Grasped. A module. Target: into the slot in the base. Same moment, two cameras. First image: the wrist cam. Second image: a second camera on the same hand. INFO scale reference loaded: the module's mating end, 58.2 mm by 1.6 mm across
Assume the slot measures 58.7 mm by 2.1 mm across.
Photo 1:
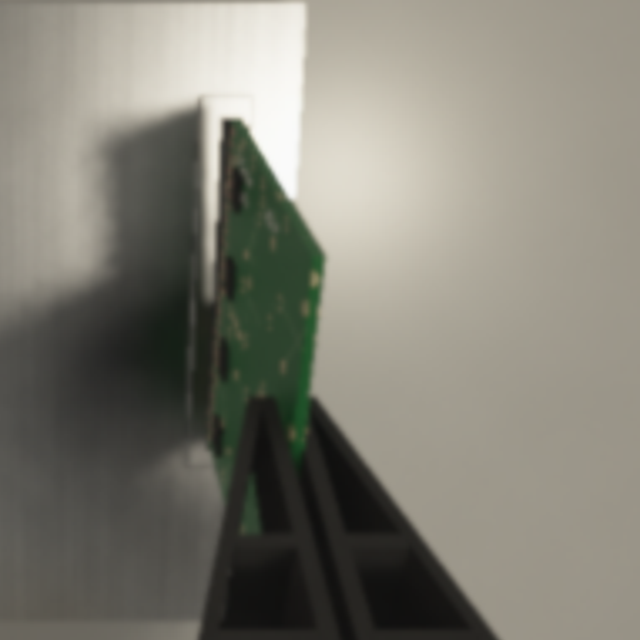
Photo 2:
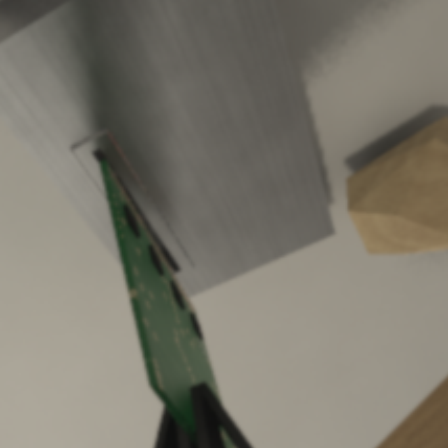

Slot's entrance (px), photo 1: (218, 290)
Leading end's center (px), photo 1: (223, 289)
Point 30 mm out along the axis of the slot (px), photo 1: (246, 330)
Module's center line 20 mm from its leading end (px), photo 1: (241, 339)
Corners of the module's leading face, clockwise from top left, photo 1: (231, 121), (241, 121), (216, 437), (207, 437)
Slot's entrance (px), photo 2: (142, 219)
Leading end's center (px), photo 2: (152, 243)
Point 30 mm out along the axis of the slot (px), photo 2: (174, 319)
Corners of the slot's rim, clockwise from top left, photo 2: (91, 153), (100, 148), (181, 269), (174, 272)
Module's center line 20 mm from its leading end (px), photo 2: (167, 302)
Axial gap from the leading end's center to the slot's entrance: 6.9 mm
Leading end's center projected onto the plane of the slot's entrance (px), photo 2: (145, 221)
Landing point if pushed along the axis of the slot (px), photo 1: (217, 281)
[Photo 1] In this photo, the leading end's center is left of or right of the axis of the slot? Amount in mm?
0.2 mm left
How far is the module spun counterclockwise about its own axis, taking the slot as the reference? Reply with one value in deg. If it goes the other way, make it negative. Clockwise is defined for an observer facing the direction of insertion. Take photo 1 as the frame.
0
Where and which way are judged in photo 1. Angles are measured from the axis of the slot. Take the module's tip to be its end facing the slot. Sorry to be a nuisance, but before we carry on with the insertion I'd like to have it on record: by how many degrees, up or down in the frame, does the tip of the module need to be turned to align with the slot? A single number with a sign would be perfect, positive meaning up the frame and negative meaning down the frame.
-11°
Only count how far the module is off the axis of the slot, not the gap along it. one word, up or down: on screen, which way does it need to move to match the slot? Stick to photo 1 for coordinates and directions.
down
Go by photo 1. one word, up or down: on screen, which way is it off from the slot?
up
